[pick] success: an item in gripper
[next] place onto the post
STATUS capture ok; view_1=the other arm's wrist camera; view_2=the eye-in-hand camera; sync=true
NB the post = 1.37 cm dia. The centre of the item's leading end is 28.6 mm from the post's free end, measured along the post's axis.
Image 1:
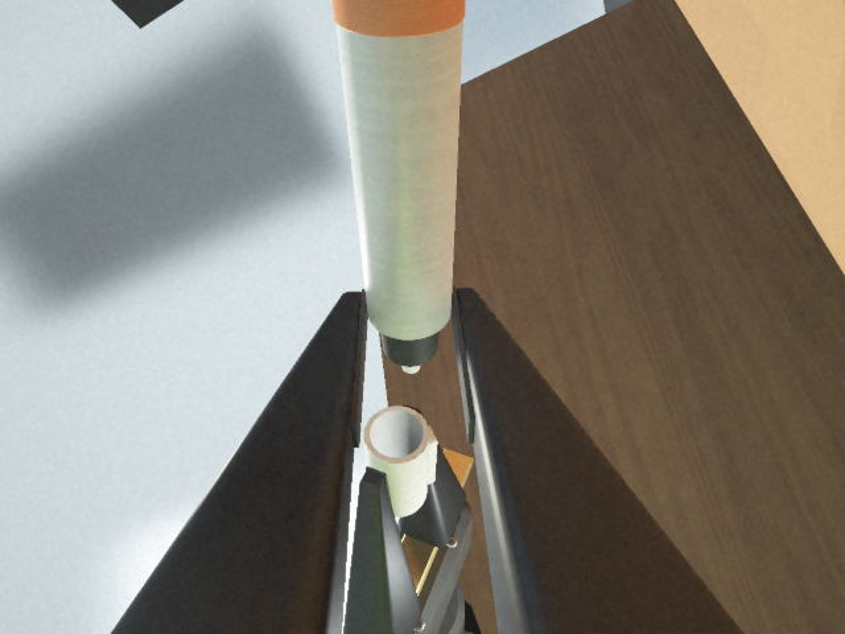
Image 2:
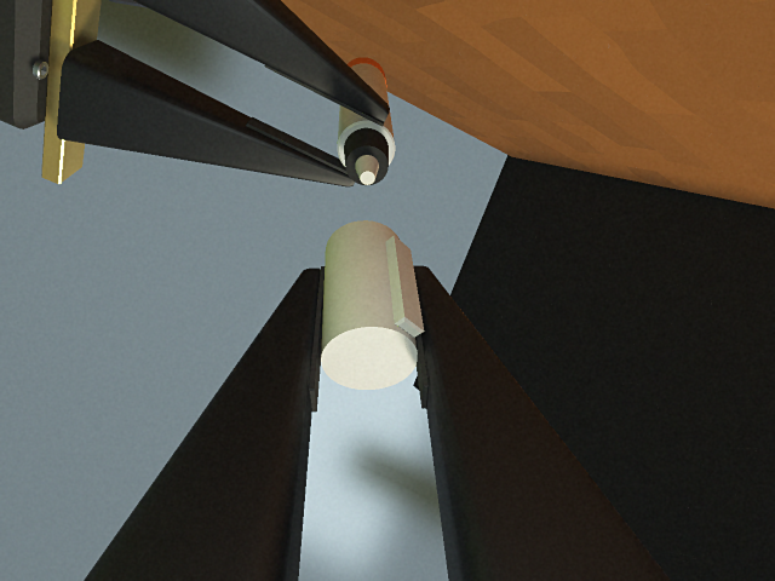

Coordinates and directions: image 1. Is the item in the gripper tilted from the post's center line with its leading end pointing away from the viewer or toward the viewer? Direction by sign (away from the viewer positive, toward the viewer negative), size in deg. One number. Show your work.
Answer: Leading end at (396, 433)
30 mm back along its center line: (398, 484)
If it were straight, that would be at (400, 486)
The difference has a component of 2.6 px away from the viewer
At about 2.94 px/mm, that's 2.6 / 2.94 = 0.9 mm
Its tail end leans asin(0.9 / 30) = 2° that way, so its leading end points toward the viewer
So: -2

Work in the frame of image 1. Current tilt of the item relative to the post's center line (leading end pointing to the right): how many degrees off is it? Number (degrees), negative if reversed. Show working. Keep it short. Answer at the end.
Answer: Leading end at (396, 433)
30 mm back along its center line: (398, 484)
If it were straight, that would be at (400, 486)
The difference has a component of 2.1 px to the left
At about 3.19 px/mm, that's 2.1 / 3.19 = 0.7 mm
Its tail end leans asin(0.7 / 30) = 1° that way, so its leading end points to the right
So: 1

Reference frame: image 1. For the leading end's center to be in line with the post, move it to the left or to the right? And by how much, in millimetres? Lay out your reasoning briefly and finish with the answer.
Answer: Leading end at (396, 433), post at (411, 366)
Gap along the axis ≈ 28.6 mm
Pushed straight on, it lands at (391, 365)
Its miss has a component of 19.4 px to the left
Scale that way ≈ 4.22 px/mm
Offset = 19.4 / 4.22 = 4.6 mm
So: 4.6 mm right
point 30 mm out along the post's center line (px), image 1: (413, 437)
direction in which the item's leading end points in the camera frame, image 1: [0.01, -0.69, -0.73]
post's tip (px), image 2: (367, 178)
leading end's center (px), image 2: (364, 251)
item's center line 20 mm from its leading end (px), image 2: (367, 310)
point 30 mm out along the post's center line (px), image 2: (370, 239)
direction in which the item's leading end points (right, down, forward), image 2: [-0.06, -0.67, 0.74]
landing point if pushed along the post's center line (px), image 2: (362, 192)
